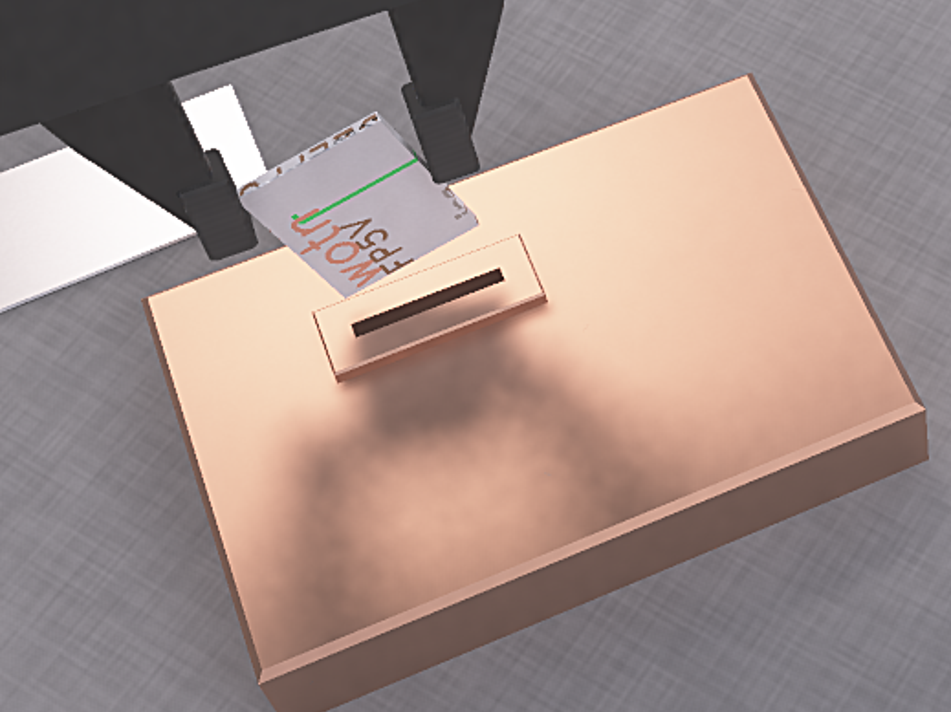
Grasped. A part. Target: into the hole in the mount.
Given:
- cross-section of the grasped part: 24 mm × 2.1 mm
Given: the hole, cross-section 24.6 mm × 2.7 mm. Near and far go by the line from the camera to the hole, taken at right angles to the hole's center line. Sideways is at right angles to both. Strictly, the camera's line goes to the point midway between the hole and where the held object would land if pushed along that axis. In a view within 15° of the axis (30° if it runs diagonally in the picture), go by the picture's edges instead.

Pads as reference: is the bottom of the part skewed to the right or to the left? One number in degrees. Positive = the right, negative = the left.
+16

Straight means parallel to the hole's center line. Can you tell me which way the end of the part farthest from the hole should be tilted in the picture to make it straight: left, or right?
Right

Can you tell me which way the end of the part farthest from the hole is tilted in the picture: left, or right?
Left

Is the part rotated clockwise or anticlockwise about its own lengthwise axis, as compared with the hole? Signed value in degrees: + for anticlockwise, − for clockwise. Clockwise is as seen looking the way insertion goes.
-2

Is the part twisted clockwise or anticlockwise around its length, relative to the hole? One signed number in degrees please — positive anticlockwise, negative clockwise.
-2

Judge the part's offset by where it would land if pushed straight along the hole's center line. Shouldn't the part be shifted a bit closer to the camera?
Yes

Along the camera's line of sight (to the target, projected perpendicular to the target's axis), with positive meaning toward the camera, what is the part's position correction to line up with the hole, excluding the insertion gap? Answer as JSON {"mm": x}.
{"mm": 4.1}
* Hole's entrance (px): (428, 302)
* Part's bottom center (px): (411, 257)
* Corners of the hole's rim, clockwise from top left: (350, 324), (499, 267), (505, 280), (355, 337)
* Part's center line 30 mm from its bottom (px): (312, 161)
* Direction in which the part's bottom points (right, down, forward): [0.30, 0.51, 0.81]
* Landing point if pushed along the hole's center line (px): (420, 282)
